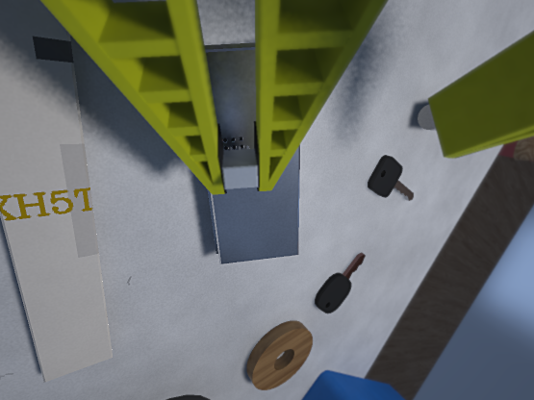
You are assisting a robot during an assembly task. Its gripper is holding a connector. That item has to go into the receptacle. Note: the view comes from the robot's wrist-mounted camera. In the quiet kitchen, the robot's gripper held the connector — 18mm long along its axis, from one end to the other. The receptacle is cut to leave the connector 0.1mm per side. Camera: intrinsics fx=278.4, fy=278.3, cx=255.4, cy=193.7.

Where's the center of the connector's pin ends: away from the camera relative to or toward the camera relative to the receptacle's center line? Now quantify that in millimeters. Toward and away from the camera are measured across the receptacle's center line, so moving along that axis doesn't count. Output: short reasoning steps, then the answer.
Tip at [239, 151], receptacle at [233, 143]
Gap along the axis ≈ 4.8 mm
Pushed straight in, it lands at [238, 147]
Its miss has a component of 4.9 px away from the camera
Scale that way ≈ 3.06 px/mm
Offset = 4.9 / 3.06 = 1.6 mm
Final answer: 1.6 mm away
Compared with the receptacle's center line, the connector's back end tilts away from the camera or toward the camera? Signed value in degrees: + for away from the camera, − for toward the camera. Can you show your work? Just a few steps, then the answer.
Tip at [239, 151]
10 mm back along its center line: [240, 165]
If it were straight, that would be at [242, 161]
The difference has a component of 2.9 px away from the camera
At about 3.47 px/mm, that's 2.9 / 3.47 = 0.8 mm
Its back end leans asin(0.8 / 10) = 5° that way, so its tip points toward the camera
Final answer: 5
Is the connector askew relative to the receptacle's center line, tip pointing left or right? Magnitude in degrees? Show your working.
Tip at [239, 151]
10 mm back along its center line: [240, 165]
If it were straight, that would be at [242, 161]
The difference has a component of 2.8 px left
At about 3.64 px/mm, that's 2.8 / 3.64 = 0.8 mm
Its back end leans asin(0.8 / 10) = 5° that way, so its tip points right
Final answer: 5 degrees right
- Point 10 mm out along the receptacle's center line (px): [235, 152]
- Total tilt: 7 degrees
